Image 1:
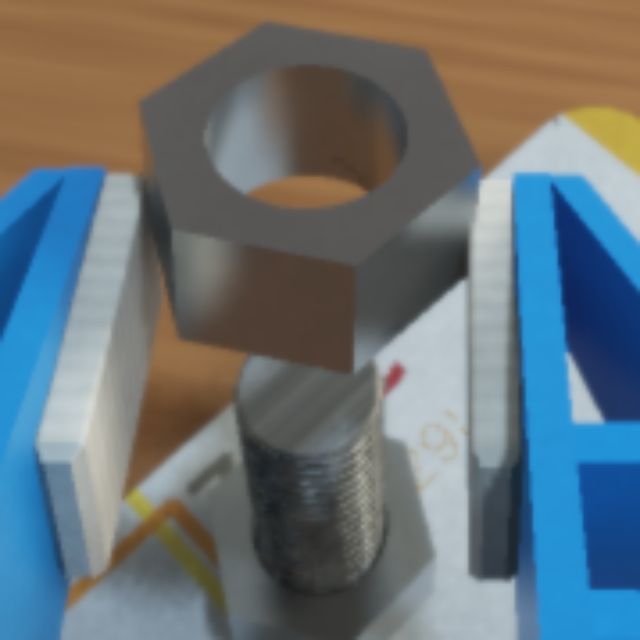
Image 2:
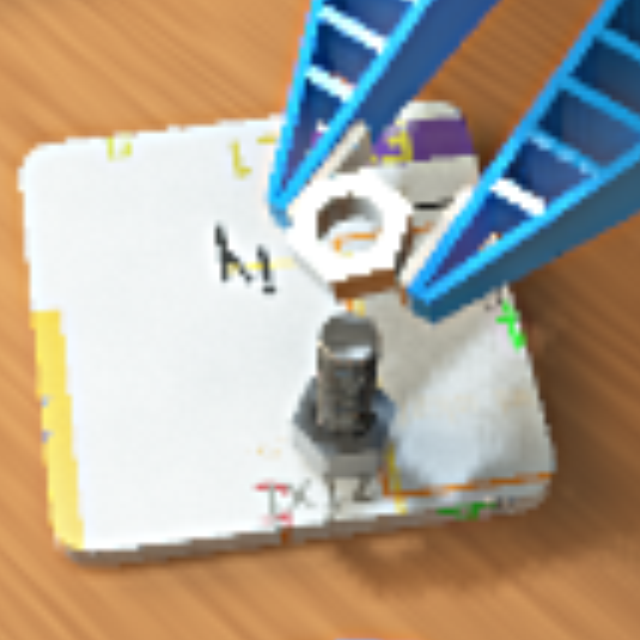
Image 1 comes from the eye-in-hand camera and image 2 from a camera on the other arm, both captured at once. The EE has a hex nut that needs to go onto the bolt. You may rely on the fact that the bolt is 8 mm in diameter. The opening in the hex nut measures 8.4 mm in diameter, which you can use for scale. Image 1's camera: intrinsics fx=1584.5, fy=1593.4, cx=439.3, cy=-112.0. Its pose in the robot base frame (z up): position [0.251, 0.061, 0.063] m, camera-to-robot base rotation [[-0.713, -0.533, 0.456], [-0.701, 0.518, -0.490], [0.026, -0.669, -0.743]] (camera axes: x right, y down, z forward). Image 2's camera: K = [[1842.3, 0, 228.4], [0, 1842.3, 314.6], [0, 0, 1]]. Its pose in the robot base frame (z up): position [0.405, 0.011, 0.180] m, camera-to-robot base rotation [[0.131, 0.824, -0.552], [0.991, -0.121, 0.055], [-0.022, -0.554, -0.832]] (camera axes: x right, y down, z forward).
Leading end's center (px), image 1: (306, 245)
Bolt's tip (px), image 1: (309, 387)
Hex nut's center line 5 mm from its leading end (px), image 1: (307, 164)
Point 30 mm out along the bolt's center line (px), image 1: (281, 45)
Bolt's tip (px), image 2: (349, 336)
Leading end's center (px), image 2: (355, 250)
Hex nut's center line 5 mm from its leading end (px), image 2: (350, 231)
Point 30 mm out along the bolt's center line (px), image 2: (357, 192)
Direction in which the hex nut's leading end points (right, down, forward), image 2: [0.18, 0.41, 0.89]
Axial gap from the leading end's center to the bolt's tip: 16.9 mm
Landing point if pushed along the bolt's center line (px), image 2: (350, 327)
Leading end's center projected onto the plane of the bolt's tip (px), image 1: (318, 409)
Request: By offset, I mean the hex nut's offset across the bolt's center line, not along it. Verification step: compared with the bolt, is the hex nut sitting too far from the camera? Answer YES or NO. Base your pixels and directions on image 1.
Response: NO
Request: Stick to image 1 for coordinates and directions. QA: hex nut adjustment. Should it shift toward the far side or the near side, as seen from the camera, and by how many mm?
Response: Far side, 1.2 mm
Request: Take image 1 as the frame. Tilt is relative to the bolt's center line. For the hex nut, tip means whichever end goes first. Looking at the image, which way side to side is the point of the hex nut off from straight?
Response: Left
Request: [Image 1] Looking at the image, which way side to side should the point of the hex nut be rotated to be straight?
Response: Right
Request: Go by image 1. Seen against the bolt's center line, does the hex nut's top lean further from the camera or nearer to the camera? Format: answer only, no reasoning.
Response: Further
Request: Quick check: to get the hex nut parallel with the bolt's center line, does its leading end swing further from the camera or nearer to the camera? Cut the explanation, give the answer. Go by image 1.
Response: Further
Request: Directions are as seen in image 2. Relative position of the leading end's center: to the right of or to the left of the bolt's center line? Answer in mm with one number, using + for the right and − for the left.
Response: +0.2
